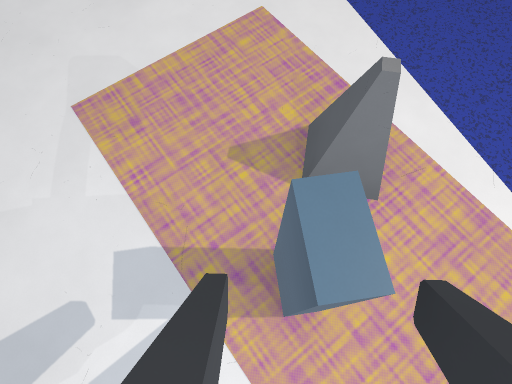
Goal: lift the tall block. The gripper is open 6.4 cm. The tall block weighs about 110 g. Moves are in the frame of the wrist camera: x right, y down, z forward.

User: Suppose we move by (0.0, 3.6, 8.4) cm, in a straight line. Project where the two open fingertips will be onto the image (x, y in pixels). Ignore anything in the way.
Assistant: (240, 308) and (345, 311)

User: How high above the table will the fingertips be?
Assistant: 1.6 cm

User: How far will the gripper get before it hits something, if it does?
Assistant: All the way
